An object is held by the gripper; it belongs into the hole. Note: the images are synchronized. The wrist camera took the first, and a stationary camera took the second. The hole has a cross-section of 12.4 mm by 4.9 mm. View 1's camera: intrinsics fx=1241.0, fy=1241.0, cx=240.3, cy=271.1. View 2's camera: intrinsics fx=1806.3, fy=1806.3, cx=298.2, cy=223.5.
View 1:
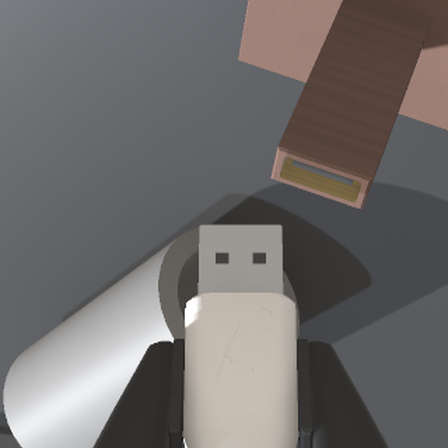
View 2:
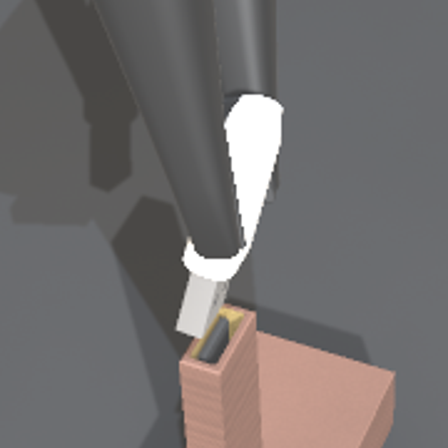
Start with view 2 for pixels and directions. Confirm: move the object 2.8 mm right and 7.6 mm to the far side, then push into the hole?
Not yet. Tilt the object's back end 16.6 degrees left and 13.9 degrees to the near side, pivoting on its leading end. Turn it 5.7 degrees clockwise, as seen from its back end. Then make that move, and push it straight in.
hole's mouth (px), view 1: (320, 180)
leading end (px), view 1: (240, 231)
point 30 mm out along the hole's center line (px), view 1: (258, 332)
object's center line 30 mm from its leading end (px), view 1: (240, 424)
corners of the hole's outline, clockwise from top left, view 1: (284, 156), (362, 182), (355, 203), (279, 177)
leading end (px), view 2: (199, 317)
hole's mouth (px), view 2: (217, 335)
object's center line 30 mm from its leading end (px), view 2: (243, 157)
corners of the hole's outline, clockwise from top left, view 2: (219, 306), (245, 314), (215, 365), (189, 357)
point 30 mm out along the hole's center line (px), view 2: (208, 209)
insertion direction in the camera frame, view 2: [0.02, 0.70, 0.71]
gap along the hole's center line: 13.5 mm
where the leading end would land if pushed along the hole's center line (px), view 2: (203, 371)
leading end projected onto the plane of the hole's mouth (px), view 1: (269, 167)

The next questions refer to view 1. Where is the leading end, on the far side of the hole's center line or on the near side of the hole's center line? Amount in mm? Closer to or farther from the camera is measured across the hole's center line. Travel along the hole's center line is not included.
far side, 2.0 mm

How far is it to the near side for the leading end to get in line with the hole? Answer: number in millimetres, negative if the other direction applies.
+2.0
